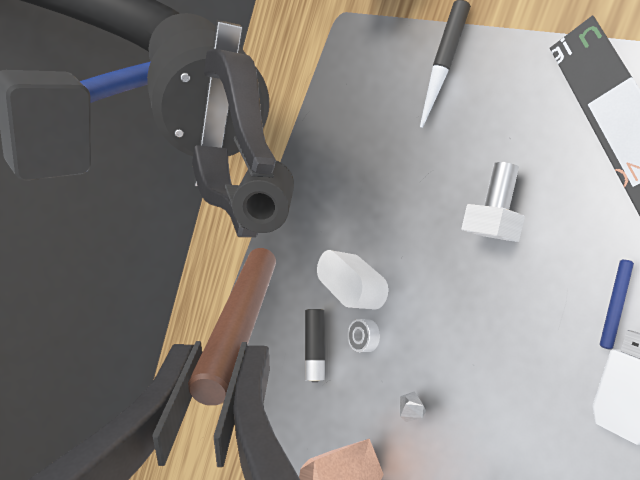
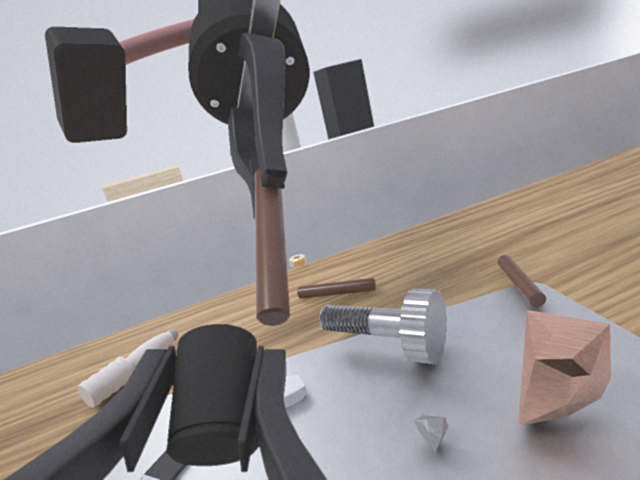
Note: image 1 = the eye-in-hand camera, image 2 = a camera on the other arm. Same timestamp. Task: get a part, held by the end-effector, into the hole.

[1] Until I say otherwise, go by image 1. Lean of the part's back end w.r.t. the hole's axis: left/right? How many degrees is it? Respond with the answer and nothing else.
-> 3° left
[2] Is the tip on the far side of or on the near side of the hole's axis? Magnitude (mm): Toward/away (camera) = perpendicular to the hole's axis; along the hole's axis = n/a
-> 17.4 mm to the far side
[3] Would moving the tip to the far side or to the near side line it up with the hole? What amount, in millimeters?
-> 17.4 mm to the near side
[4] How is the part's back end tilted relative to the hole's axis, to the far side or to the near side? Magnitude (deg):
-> 1° to the far side
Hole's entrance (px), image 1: [260, 207]
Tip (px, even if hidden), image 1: [262, 259]
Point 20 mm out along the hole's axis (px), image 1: [253, 227]
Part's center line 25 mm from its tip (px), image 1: [249, 291]
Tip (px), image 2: [273, 318]
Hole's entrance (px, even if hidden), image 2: [218, 344]
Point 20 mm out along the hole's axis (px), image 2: [220, 293]
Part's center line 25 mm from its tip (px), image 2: [271, 261]
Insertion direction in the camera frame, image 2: [0.12, 0.73, -0.67]
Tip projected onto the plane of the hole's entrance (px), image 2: [275, 348]
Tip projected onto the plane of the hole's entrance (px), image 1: [266, 246]
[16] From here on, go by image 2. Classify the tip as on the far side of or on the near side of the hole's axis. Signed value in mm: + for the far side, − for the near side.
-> +4.5
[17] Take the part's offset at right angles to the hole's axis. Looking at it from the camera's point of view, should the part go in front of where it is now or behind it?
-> front
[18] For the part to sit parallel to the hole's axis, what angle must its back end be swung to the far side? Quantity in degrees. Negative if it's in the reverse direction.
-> +4
